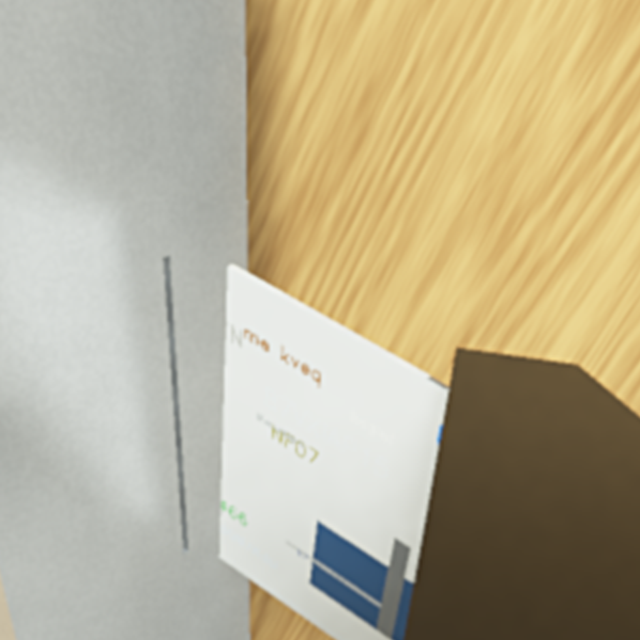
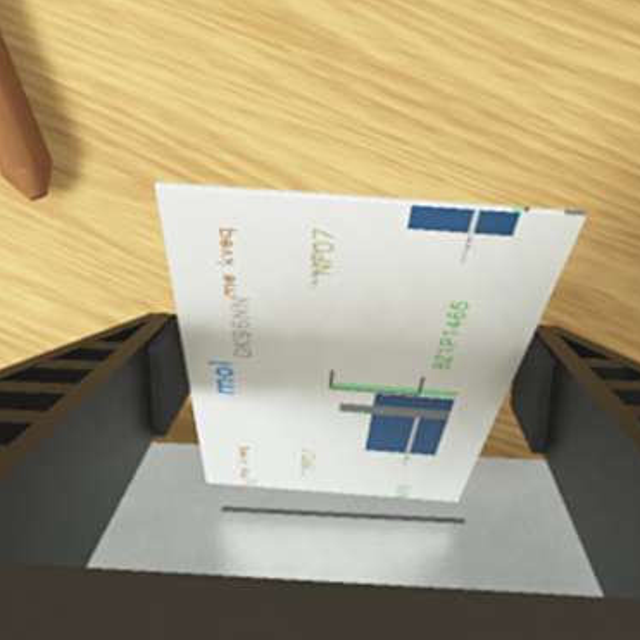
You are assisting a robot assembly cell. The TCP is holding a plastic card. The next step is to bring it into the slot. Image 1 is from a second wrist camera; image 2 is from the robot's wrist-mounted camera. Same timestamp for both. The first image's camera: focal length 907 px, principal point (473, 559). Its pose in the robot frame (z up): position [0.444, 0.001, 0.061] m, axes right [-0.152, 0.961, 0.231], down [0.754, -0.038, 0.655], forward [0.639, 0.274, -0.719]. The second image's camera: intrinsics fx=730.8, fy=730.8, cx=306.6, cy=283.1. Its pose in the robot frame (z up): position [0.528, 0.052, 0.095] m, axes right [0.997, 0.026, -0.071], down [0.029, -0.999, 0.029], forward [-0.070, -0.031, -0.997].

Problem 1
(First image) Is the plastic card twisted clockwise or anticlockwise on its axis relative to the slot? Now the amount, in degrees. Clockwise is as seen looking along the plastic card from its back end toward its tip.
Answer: 0°
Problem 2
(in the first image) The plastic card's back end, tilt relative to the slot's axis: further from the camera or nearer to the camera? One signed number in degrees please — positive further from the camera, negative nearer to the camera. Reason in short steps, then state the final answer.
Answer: If it were straight, the plastic card would be seen about 54° from end-on
It's seen about 55° from end-on
Its back end leans 55 - 54 = 1° further from the camera, so its tip points nearer to the camera
So: +1
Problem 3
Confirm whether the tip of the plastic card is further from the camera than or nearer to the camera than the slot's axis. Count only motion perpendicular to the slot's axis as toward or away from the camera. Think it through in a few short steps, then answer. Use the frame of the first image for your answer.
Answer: The first image: tip at (224, 428), slot at (177, 422)
The second image: tip at (331, 490), slot at (342, 514)
Let g be the gap along the axis, d the offset away from the first image's camera, and s the offset downward in the first image
s ≈ -2.7 mm
In the first image it looks 6.4 mm out along the axis: 0.78 g + 0.63 d + 0.01 s = 6.4
In the second image it looks -2.3 mm across the axis (right is positive): 0.71 d + 0.71 s = -2.3
Solving: g = 8.7 mm, d = -0.5 mm
So: nearer
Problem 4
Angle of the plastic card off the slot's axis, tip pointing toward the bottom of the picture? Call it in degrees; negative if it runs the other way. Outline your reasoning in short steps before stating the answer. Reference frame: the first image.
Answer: Tip at (224, 428)
30 mm back along its center line: (374, 525)
If it were straight, that would be at (380, 511)
The difference has a component of 14.9 px toward the bottom of the picture
At about 6.94 px/mm, that's 14.9 / 6.94 = 2.1 mm
Its back end leans asin(2.1 / 30) = 4° that way, so its tip points toward the top of the picture
So: -4
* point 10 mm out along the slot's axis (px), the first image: (224, 448)
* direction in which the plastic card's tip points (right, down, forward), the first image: [-0.80, -0.51, 0.31]
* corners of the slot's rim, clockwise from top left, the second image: (227, 506), (460, 518), (461, 523), (226, 511)
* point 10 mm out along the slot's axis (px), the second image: (342, 494)
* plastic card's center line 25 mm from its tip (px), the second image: (339, 434)
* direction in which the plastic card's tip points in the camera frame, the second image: [-0.03, 0.64, 0.77]
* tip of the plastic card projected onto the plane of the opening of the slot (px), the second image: (332, 508)
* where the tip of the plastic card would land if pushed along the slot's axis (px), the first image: (183, 406)
